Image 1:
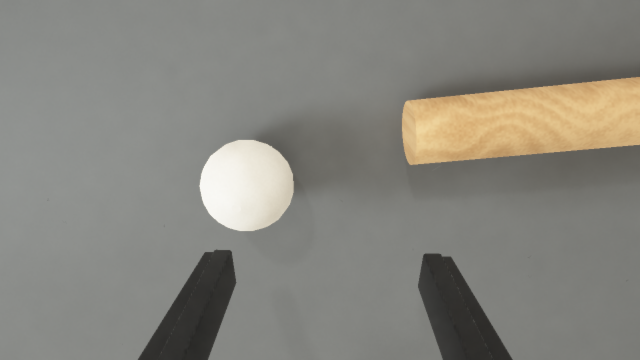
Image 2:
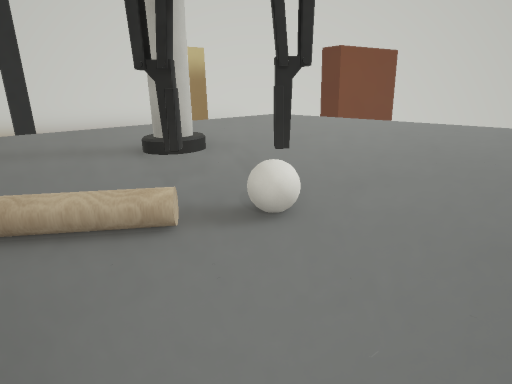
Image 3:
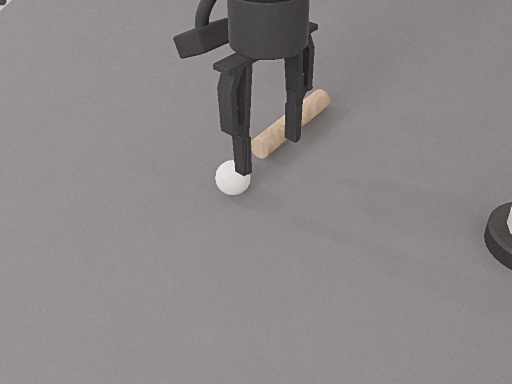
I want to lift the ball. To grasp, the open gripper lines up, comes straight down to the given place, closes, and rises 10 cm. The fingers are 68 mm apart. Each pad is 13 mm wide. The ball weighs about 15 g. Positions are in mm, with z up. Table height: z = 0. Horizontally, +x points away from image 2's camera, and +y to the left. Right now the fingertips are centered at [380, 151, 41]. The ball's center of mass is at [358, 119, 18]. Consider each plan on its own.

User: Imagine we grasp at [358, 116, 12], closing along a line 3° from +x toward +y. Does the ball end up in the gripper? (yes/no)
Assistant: yes

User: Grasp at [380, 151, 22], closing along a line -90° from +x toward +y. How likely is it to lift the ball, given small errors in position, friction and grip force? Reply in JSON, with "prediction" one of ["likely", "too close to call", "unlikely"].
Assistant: {"prediction": "unlikely"}

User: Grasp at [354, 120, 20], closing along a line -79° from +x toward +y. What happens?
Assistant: It's held firmly, and lifts cleanly.

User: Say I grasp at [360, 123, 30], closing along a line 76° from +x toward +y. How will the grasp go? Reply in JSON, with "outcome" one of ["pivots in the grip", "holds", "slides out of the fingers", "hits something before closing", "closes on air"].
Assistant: {"outcome": "slides out of the fingers"}

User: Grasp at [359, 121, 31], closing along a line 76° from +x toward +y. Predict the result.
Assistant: It slips out of the fingers as they lift.

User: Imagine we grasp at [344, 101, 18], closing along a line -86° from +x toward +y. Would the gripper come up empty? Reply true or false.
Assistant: true
